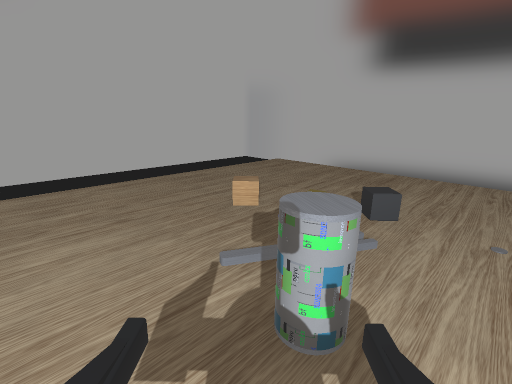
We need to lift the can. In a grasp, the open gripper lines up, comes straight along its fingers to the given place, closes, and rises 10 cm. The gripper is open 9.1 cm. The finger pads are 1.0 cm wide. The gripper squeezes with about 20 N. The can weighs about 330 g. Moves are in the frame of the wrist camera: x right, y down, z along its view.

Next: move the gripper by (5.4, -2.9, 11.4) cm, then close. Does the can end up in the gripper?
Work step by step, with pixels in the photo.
Open fingertips: (265, 227) and (375, 230)
Their height above the table: 10.0 cm
Way in: clear.
The fingers overlap it by 2.8 cm from their tips.
Width at the pads: 6.4 cm
Once gripped, the pads press on it about 10° from head-on.
Weight: about 330 g
Center of mass: (314, 268)
The pads can hold that.
Answer: Yes.
